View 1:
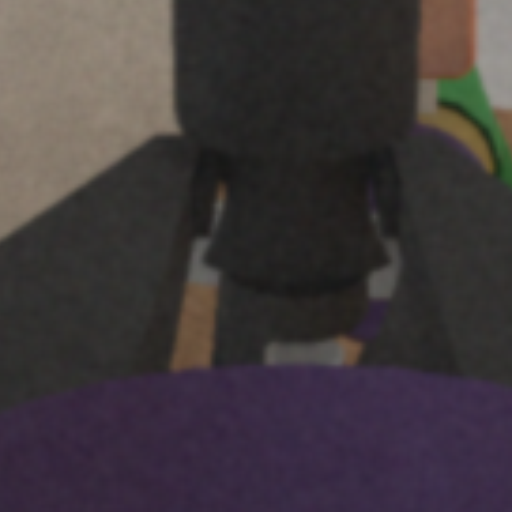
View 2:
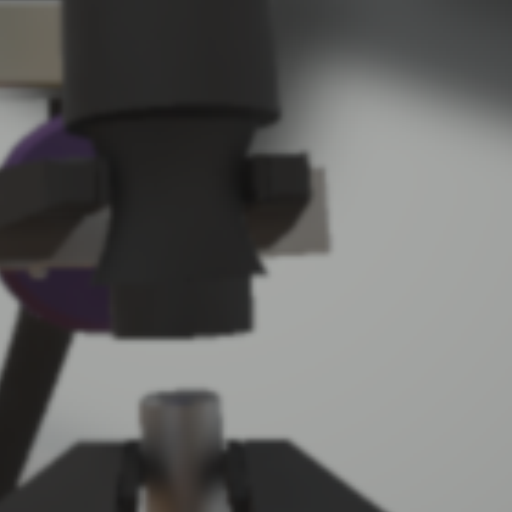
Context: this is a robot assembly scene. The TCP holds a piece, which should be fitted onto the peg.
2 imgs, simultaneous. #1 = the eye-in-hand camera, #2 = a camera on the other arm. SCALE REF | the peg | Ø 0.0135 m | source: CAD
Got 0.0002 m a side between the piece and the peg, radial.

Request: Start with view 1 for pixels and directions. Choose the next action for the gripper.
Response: Move the piece 1 mm right and 1 mm away from the camera. Then slide it straight on.
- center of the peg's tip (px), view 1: [304, 350]
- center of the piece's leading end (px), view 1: [296, 306]
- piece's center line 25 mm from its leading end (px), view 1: [296, 172]
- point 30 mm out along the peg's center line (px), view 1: [305, 196]
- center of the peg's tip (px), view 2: [179, 394]
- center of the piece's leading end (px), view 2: [183, 334]
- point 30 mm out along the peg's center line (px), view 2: [169, 212]
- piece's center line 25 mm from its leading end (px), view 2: [175, 183]
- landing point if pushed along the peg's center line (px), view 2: [186, 393]
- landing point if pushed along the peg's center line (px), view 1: [296, 353]
